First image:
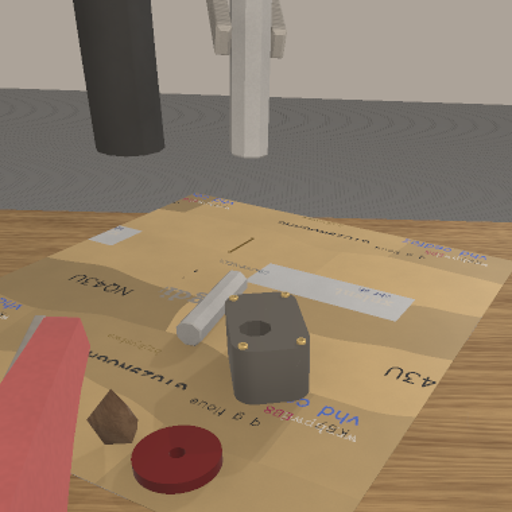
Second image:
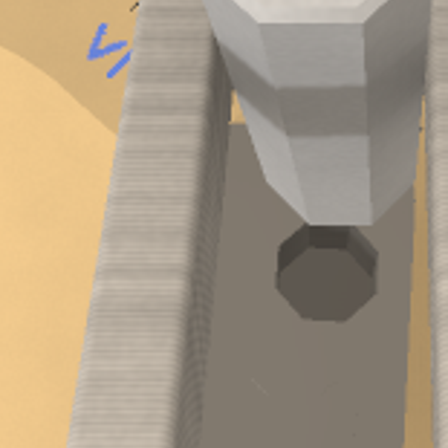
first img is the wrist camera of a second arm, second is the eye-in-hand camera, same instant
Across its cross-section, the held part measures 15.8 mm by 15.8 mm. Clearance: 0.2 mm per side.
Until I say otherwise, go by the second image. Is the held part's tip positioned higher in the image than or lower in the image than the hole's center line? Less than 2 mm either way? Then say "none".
none

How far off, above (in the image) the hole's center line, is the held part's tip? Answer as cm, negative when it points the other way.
-0.15
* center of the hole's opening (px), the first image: (255, 328)
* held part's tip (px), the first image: (248, 154)
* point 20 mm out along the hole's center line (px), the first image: (253, 293)
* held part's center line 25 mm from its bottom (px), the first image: (249, 94)
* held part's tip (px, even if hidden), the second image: (341, 154)
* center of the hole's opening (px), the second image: (327, 270)
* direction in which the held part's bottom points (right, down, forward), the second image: [0.00, 0.28, 0.96]
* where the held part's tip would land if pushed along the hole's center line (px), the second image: (326, 279)
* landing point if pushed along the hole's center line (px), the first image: (254, 326)

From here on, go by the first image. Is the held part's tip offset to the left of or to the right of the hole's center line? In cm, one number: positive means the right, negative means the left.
-0.01

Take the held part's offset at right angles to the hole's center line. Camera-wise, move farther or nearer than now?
Nearer
